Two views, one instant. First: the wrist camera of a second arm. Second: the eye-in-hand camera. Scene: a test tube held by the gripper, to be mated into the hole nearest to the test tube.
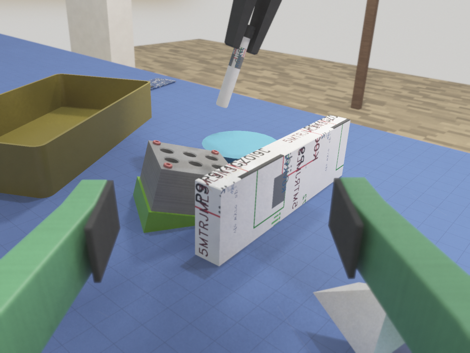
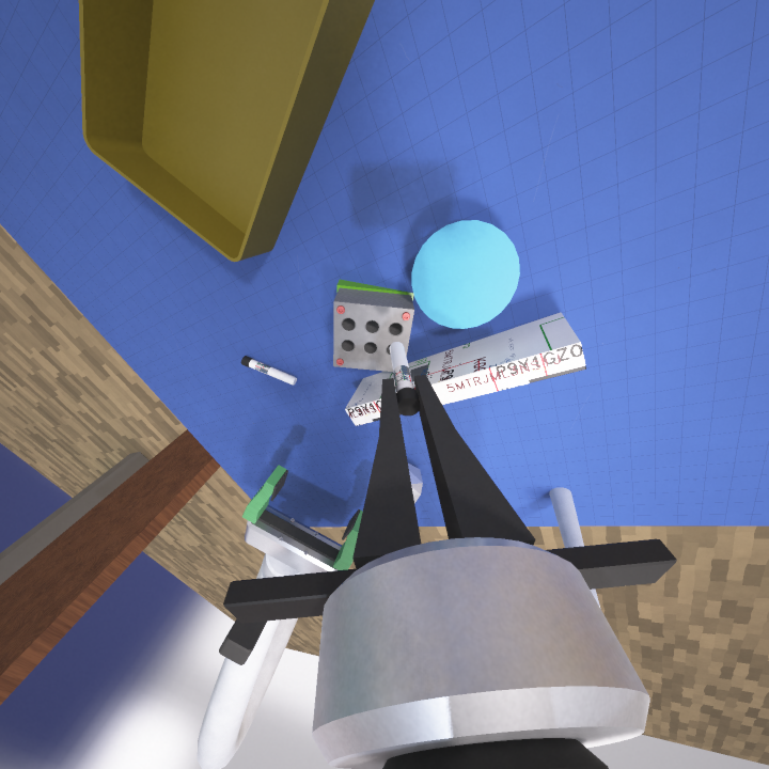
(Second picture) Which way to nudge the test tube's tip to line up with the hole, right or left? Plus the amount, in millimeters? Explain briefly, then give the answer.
Tip at (396, 347), hole at (395, 329)
Gap along the axis ≈ 40.5 mm
Pushed straight in, it lands at (394, 322)
Its miss has a component of 0.4 px left
Scale that way ≈ 1.3 px/mm
Offset = 0.4 / 1.3 = 0.3 mm
So: Right, 0.3 mm
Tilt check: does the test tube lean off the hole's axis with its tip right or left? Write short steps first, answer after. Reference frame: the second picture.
Tip at (396, 347)
50 mm back along its center line: (405, 392)
If it were straight, that would be at (399, 393)
The difference has a component of 6.4 px right
At about 1.96 px/mm, that's 6.4 / 1.96 = 3.3 mm
Its rear end leans asin(3.3 / 50) = 4° that way, so its tip points left
So: Left
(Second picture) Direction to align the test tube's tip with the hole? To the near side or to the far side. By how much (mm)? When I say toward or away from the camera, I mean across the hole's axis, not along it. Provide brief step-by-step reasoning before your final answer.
The second picture: tip at (396, 347), hole at (395, 329)
The first picture: tip at (221, 106), hole at (211, 157)
Let g be the gap along the axis, d the offset away from the second picture's camera, and s the offset to the right in the second picture
s ≈ -0.3 mm
In the second picture it looks 11.4 mm out along the axis: 0.42 g + 0.91 d = 11.4
In the first picture it looks 40.1 mm out along the axis: 0.95 g - 0.26 d + 0.16 s = 40.1
Solving: g = 40.6 mm, d = -6.2 mm
So: Far side, 6.2 mm
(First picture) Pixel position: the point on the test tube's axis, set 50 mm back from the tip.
(242, 41)
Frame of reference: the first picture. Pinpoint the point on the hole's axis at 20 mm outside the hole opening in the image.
(218, 133)
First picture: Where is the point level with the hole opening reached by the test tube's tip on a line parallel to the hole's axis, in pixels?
(208, 154)
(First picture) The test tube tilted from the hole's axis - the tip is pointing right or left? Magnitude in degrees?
Left, 3°
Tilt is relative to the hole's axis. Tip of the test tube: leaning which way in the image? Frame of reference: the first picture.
Left
